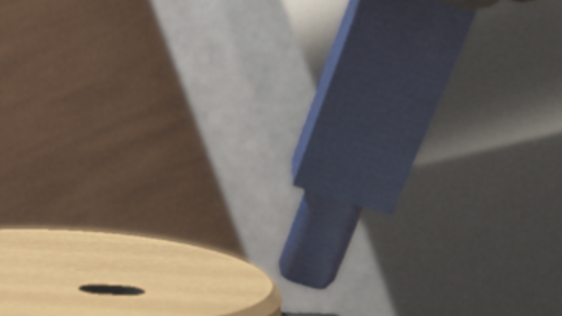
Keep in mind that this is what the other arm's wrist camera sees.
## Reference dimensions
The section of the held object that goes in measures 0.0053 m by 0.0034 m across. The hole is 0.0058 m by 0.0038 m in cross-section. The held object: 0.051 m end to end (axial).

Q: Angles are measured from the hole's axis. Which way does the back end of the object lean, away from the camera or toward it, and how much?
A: Toward the camera, 10 degrees.
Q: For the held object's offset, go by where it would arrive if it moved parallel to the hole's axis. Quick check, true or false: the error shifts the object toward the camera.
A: False
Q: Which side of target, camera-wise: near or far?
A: Far.
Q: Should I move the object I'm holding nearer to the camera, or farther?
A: I should move it nearer.
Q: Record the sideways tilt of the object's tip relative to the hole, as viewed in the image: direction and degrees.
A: Left, 13°
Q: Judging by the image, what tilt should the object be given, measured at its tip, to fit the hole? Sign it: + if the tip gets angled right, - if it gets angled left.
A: 13°
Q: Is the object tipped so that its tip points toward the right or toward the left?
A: Its tip points toward the left.
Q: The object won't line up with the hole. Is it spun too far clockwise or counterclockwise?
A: It's spun 5° too far clockwise.
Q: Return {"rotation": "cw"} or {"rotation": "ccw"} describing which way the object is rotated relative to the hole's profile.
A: {"rotation": "cw"}
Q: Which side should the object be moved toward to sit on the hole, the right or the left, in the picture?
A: left
